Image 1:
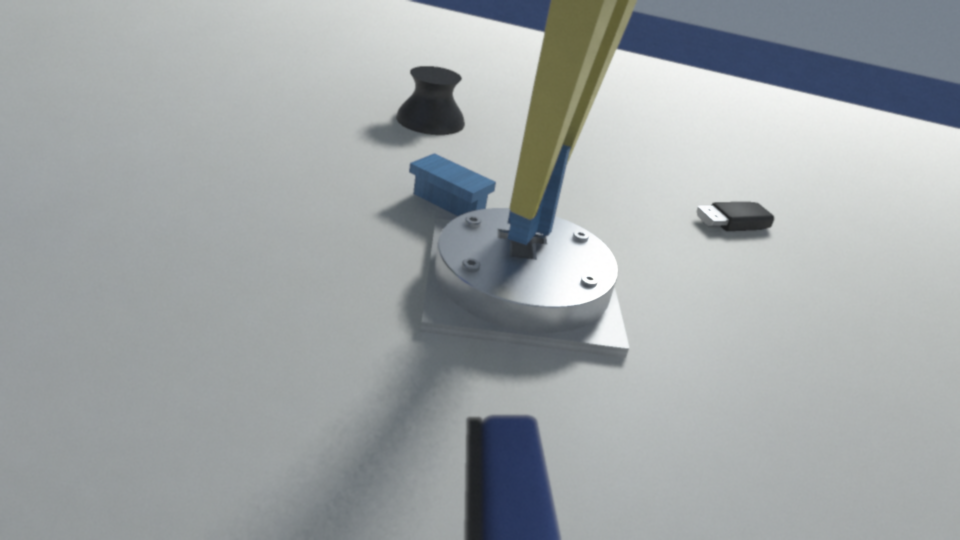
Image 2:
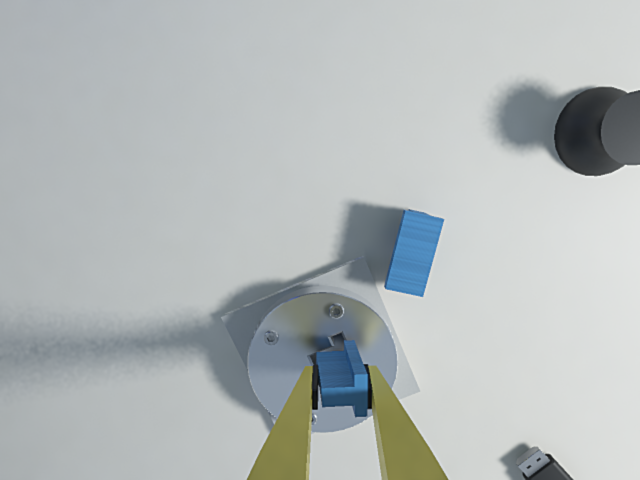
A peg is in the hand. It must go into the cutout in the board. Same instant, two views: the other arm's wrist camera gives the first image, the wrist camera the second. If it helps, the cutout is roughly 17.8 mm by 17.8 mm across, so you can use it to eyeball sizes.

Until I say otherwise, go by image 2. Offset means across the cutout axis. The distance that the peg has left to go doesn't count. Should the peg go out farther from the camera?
Yes
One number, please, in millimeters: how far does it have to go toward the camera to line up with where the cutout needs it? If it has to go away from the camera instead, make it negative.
-1 mm
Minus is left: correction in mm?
-2 mm
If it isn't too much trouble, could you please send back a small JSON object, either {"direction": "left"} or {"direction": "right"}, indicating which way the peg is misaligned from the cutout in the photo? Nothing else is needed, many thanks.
{"direction": "right"}
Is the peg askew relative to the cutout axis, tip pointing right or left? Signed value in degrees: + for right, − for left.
-3.4
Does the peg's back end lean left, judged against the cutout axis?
no
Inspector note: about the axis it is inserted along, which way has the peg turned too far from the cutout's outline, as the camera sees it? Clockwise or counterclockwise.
clockwise
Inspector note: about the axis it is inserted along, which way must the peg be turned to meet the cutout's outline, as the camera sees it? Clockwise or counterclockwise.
counterclockwise
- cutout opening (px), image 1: (522, 244)
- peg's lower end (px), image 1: (524, 233)
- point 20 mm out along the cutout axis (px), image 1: (532, 199)
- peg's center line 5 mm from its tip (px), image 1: (526, 221)
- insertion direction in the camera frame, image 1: [-0.15, 0.83, 0.54]
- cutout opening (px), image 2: (330, 357)
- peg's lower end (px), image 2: (335, 359)
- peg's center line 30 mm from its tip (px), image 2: (343, 389)
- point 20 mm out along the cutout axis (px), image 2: (332, 377)
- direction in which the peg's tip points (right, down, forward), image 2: [-0.06, -0.18, 0.98]
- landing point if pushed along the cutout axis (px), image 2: (335, 355)
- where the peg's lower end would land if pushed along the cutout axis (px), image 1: (522, 241)
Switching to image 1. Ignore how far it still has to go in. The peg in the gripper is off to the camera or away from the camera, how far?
Away from the camera, 2 mm.
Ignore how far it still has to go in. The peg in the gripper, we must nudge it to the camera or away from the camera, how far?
To the camera, 2 mm.
